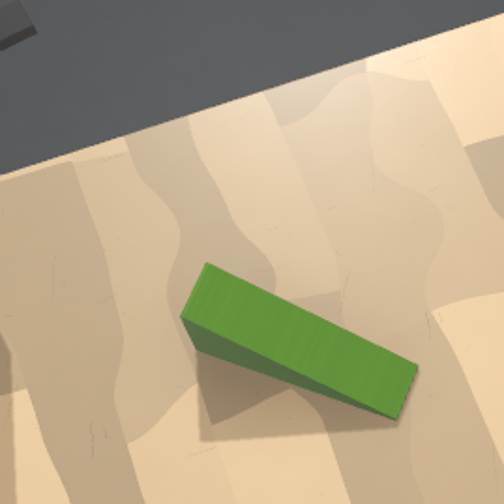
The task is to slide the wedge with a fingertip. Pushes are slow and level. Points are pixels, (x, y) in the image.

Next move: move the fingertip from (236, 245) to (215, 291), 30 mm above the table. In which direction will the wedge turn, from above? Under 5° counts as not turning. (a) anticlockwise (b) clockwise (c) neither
a

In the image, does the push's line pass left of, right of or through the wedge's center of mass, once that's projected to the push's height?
Left of it

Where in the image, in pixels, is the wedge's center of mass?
(274, 337)

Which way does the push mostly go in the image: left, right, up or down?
down
